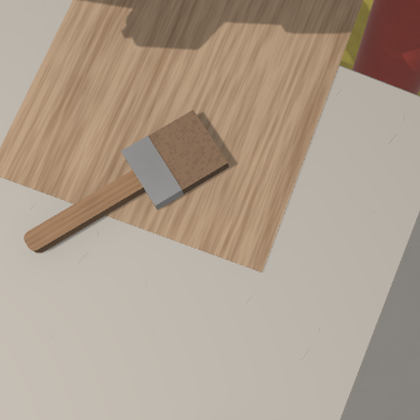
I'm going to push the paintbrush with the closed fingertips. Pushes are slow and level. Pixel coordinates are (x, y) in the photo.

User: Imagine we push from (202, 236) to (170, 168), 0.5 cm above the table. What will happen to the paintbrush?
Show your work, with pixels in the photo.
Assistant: In the photo, it goes mostly up.
The center of mass is at (143, 178).
The push's line passes right of the center of mass.
Pushing up, right of the center of mass, turns it counterclockwise.
Answer: It slides, and turns counterclockwise by about 15° (seen from above).
